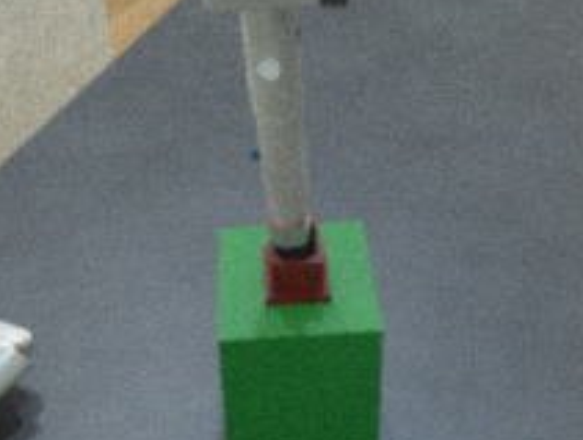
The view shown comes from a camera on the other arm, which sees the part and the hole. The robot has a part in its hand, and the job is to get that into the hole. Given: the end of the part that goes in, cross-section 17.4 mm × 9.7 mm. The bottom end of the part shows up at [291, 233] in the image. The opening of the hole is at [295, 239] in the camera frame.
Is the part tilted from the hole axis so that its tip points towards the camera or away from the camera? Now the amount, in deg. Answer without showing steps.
Towards, 8°
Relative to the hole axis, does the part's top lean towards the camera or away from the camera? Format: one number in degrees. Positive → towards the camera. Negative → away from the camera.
-8
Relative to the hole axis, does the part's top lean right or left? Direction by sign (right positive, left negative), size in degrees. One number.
-4
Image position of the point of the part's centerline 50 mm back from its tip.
[273, 60]
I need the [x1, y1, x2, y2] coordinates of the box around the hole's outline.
[273, 219, 317, 260]
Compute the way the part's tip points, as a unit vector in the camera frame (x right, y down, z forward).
[0.05, 0.91, 0.42]
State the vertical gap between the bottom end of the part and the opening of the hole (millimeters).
3.3 mm
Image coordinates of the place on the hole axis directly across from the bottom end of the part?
[295, 230]
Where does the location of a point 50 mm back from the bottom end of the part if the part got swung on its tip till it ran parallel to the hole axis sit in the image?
[287, 70]
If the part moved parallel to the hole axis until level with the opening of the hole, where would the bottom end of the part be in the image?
[292, 242]
